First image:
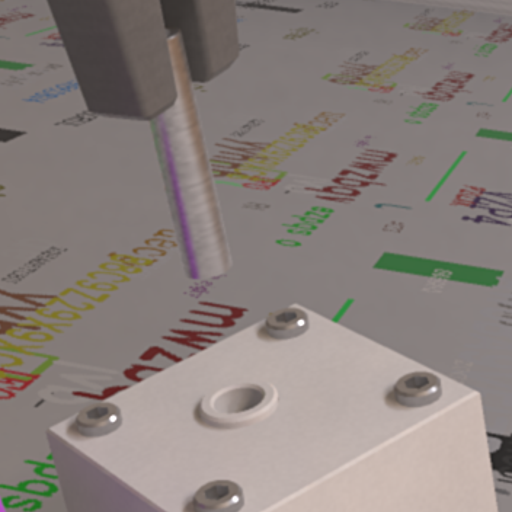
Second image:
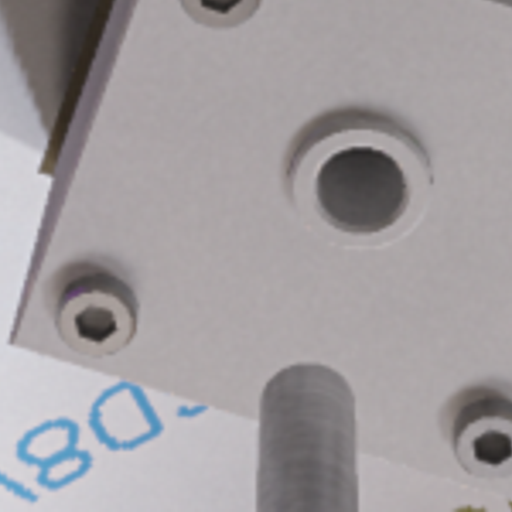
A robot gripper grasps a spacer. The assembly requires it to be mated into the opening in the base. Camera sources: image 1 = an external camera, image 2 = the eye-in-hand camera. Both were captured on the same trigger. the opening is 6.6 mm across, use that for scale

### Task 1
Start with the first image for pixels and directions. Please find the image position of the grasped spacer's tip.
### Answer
(208, 268)
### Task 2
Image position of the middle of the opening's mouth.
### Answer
(237, 398)
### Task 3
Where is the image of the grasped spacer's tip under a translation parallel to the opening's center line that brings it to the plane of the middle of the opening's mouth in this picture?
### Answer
(239, 414)
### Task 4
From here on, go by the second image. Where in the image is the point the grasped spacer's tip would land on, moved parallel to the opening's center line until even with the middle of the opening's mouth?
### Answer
(316, 221)
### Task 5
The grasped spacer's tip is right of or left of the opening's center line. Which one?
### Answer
left
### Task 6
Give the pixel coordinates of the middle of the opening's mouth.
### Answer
(360, 189)
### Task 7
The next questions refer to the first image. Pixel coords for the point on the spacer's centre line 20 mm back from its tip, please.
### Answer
(174, 117)
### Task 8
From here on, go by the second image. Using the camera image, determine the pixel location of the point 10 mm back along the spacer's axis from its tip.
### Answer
(306, 506)
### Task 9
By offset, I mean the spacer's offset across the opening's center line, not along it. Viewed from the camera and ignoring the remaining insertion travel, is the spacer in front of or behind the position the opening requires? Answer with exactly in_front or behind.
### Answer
behind
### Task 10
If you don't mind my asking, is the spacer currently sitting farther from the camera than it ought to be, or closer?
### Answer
farther
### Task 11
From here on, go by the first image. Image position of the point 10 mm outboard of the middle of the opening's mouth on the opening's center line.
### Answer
(223, 332)
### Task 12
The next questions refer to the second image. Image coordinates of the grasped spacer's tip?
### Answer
(307, 405)
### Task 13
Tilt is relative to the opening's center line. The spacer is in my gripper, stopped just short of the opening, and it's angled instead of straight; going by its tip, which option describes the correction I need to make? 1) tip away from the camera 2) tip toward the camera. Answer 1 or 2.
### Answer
2
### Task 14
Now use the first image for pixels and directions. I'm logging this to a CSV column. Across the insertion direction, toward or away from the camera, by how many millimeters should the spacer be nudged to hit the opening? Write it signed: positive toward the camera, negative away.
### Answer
-4
